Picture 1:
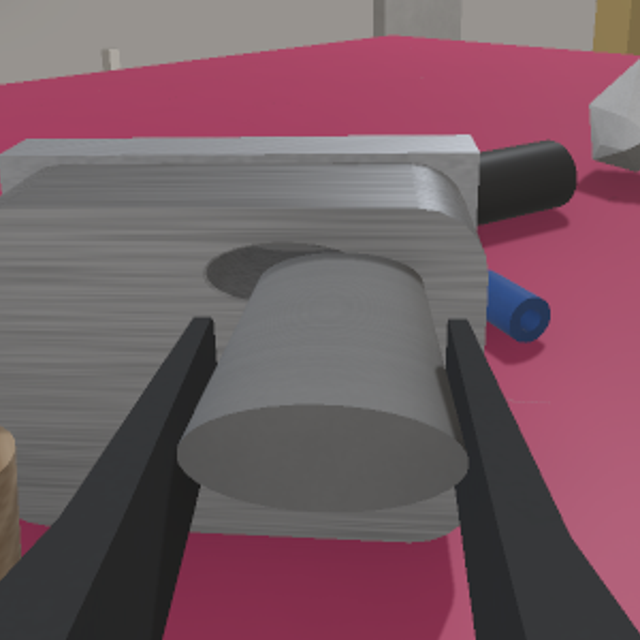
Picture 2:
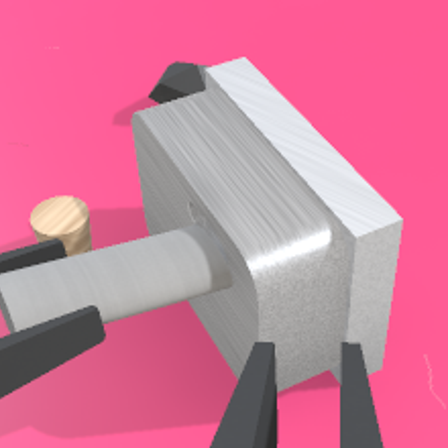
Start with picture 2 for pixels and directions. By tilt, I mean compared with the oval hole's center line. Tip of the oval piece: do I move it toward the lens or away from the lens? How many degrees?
Toward the lens, 5.4°

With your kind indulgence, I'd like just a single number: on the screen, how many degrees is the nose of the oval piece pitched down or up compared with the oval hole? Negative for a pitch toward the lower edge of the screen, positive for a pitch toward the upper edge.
-5.2°

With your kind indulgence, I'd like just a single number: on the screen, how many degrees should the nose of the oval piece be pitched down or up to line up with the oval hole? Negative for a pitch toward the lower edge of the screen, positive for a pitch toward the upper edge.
+5.2°

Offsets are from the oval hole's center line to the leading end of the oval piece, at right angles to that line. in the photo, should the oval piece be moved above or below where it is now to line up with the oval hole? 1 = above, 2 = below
1

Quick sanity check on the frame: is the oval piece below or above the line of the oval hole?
Below

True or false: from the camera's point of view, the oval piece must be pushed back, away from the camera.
True

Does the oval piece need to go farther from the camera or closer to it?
Farther from the camera, by 6 mm.
